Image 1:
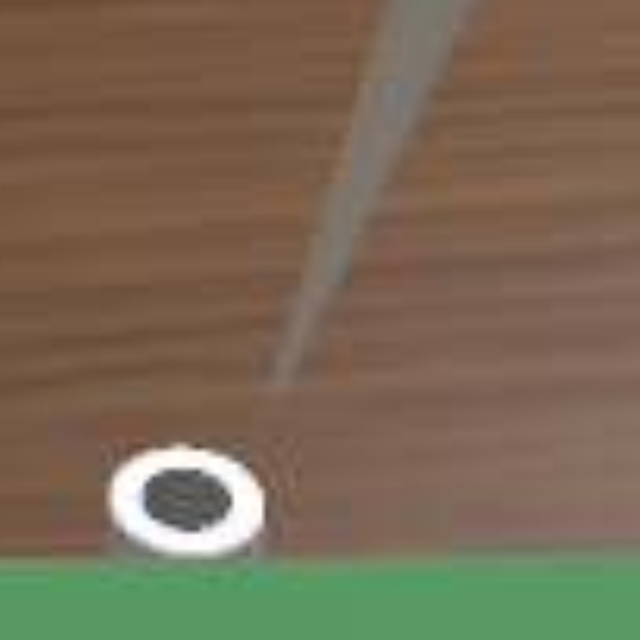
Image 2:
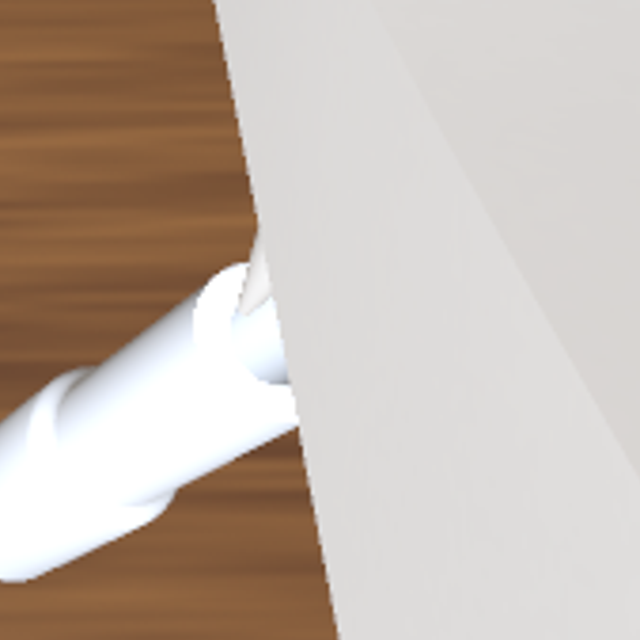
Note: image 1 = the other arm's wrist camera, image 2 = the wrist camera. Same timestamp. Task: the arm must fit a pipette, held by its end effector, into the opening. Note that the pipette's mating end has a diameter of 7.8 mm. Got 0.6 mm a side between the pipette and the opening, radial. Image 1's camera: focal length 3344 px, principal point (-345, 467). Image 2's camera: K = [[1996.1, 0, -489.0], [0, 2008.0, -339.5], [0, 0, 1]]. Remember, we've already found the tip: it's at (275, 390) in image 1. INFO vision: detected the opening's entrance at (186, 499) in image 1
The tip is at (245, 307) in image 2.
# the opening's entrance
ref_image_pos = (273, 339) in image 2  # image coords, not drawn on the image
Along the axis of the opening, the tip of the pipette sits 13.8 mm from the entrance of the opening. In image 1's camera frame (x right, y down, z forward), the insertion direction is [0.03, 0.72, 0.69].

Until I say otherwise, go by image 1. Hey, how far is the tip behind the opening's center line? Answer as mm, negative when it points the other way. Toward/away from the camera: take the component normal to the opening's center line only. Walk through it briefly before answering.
Image 1: tip at (275, 390), opening at (186, 499)
Image 2: tip at (245, 307), opening at (273, 339)
Let g be the gap along the axis, d the offset away from image 1's camera, and s the offset to the right in image 1
s ≈ 7.3 mm
In image 1 it looks 11.3 mm out along the axis: 0.72 g + 0.7 d - 0.01 s = 11.3
In image 2 it looks -0.4 mm out along the axis: 0.41 g - 0.63 d - 0.66 s = -0.4
Solving: g = 13.9 mm, d = 2.0 mm
Answer: 2.0

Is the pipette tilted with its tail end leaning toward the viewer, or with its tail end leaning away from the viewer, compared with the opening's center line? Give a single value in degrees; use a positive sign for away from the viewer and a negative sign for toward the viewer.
4

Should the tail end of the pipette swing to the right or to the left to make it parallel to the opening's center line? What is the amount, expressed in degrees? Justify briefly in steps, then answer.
Tip at (275, 390)
30 mm back along its center line: (373, 141)
If it were straight, that would be at (308, 142)
The difference has a component of 65.0 px to the right
At about 11.29 px/mm, that's 65.0 / 11.29 = 5.8 mm
Its tail end leans asin(5.8 / 30) = 11° that way, so its tip points to the left
Answer: left, 11°

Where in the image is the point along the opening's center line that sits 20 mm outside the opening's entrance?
(203, 347)

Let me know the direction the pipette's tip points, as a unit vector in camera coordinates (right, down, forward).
[-0.17, 0.73, 0.67]

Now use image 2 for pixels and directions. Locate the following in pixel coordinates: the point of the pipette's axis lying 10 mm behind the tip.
(260, 282)

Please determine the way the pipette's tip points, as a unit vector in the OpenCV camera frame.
[0.18, 0.49, 0.85]

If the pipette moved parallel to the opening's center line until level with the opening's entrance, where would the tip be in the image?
(198, 340)

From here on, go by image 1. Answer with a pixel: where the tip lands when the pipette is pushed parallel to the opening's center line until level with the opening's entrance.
(262, 493)
